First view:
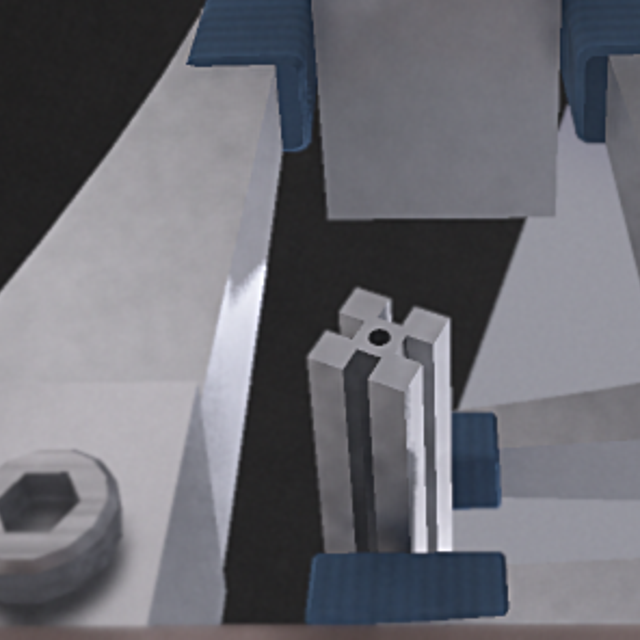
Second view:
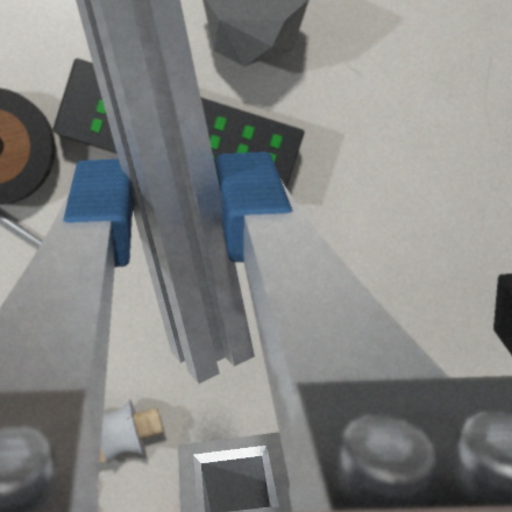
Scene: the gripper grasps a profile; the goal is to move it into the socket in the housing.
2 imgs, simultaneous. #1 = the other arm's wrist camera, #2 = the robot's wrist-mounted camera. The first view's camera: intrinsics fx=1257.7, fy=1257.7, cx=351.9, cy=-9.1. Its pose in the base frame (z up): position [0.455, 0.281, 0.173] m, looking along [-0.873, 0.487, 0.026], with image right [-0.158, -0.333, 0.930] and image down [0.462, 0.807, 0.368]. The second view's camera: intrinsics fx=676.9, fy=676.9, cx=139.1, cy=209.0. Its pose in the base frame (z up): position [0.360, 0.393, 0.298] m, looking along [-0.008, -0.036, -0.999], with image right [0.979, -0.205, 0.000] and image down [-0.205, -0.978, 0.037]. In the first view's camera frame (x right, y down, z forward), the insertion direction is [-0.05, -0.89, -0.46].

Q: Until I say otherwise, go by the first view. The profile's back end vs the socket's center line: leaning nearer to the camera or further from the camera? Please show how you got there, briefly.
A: Tip at x=379, y=337
20 mm back along its center line: x=386, y=479
If it were straight, that would be at x=388, y=487
The difference has a component of 7.5 px further from the camera
At about 7.93 px/mm, that's 7.5 / 7.93 = 0.9 mm
Its back end leans asin(0.9 / 20) = 3° that way, so its tip points nearer to the camera
=> further
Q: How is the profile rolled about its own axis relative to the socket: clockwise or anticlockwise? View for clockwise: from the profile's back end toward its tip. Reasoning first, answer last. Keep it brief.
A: Across its tip, its midline runs from x=332, y=321 to x=427, y=354
Matched to the socket, that would run from x=326, y=337 to x=432, y=337
So it's rolled about 24° anticlockwise
=> anticlockwise
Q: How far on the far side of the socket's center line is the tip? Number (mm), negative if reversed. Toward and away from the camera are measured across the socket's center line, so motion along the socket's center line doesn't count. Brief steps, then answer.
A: The first view: tip at x=379, y=337, socket at x=440, y=153
The second view: tip at x=211, y=354, socket at x=233, y=479
Let g be the gap along the axis, d the offset away from the first view's camera, and s the offset to the right in the first view
s ≈ -6.2 mm
In the first view it looks 17.1 mm out along the axis: 0.82 g - 0.57 d - 0.02 s = 17.1
In the second view it looks 0.1 mm across the axis (right is positive): -1.0 d - 0.08 s = 0.1
Solving: g = 21.0 mm, d = 0.4 mm
=> 0.4
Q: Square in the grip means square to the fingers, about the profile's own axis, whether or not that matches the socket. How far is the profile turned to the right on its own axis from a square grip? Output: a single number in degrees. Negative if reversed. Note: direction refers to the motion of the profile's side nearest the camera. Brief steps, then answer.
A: Across its tip, its midline runs from x=332, y=321 to x=427, y=354
Square in the fingers, that would run from x=326, y=336 to x=432, y=337
So it's rolled about 24° to the left
=> -24
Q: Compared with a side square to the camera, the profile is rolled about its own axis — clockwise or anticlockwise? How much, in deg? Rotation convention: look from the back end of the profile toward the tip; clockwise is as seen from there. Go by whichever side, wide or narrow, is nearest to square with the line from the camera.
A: anticlockwise, 28 degrees
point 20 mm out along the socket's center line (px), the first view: x=445, y=330
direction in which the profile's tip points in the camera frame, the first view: [-0.05, -0.86, -0.50]
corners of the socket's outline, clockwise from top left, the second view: x=200, y=458, x=261, y=450, x=270, y=501, x=204, y=509
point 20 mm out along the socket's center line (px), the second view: x=216, y=384
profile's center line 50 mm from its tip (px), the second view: x=137, y=47
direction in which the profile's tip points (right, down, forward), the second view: [0.24, 0.88, 0.41]
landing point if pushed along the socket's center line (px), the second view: x=229, y=450
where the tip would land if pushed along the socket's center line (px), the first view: x=368, y=153
